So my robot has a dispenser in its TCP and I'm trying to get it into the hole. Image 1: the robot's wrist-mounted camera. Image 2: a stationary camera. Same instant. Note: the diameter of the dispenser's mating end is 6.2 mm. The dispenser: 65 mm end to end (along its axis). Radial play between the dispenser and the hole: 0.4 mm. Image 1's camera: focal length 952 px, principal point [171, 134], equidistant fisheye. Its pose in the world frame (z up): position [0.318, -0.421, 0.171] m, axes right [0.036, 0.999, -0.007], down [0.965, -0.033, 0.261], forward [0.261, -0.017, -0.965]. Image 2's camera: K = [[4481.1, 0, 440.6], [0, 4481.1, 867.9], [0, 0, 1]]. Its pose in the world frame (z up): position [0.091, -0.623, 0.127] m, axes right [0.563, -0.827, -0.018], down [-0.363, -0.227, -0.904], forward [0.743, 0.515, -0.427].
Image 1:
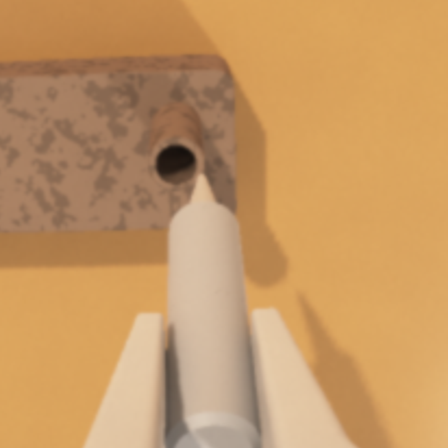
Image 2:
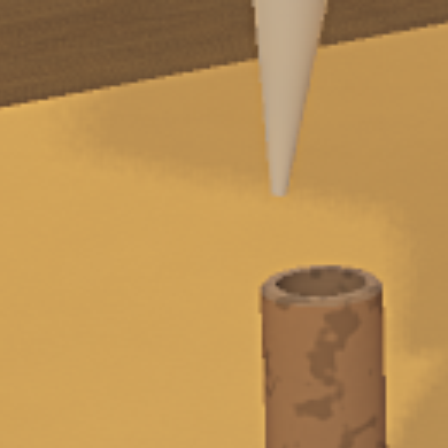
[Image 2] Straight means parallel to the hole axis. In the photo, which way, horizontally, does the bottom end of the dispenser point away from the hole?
Left
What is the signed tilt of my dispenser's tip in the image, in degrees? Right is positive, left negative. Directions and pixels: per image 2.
-5°
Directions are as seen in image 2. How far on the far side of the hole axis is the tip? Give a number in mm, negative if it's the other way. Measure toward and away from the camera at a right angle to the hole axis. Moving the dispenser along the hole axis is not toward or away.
3
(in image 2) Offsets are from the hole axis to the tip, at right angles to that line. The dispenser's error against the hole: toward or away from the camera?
Away
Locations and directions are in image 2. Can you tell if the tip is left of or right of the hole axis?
Left
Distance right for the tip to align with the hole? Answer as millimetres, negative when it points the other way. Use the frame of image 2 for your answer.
3
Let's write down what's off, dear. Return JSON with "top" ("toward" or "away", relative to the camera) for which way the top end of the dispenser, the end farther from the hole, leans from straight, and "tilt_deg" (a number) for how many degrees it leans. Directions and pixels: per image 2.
{"top": "away", "tilt_deg": 7}
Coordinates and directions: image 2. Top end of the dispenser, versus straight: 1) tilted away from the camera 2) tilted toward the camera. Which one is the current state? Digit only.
1
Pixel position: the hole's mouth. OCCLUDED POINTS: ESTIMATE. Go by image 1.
[176, 164]
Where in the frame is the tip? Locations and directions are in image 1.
[201, 177]
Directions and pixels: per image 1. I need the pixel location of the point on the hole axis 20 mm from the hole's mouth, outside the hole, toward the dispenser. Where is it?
[175, 204]
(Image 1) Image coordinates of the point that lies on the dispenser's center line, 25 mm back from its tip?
[205, 257]
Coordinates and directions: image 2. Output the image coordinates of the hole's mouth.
[321, 282]
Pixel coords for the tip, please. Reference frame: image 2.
[278, 194]
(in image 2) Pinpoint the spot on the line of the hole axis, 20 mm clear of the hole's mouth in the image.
[313, 32]
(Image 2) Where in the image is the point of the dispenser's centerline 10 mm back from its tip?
[286, 66]
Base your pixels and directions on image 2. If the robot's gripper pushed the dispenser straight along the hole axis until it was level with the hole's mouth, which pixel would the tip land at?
[281, 273]
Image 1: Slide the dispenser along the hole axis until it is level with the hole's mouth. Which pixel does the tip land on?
[200, 165]
